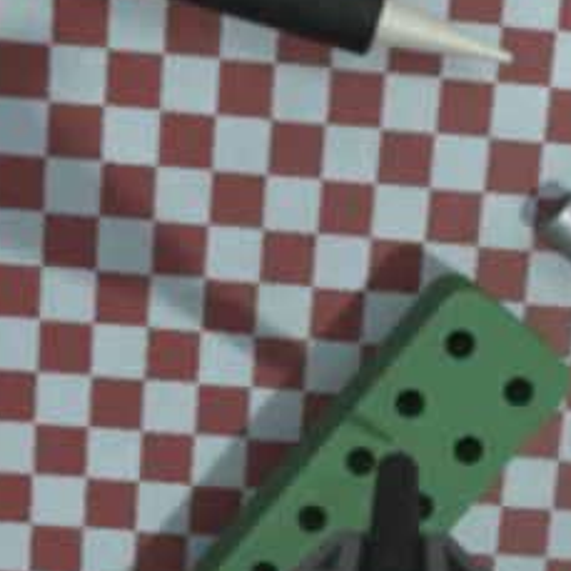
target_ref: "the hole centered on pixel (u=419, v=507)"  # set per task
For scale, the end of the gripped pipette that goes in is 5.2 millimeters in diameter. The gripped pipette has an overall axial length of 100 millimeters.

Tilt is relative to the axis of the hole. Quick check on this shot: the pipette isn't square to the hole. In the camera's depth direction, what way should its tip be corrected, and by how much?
Toward the camera, 6.8°
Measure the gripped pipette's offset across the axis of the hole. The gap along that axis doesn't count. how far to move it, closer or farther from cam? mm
farther, 15.9 mm
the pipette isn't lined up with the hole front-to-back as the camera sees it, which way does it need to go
back, away from the camera
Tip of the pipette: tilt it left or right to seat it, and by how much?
Left by 4.2°
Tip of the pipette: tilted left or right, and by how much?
Right by 4.2°
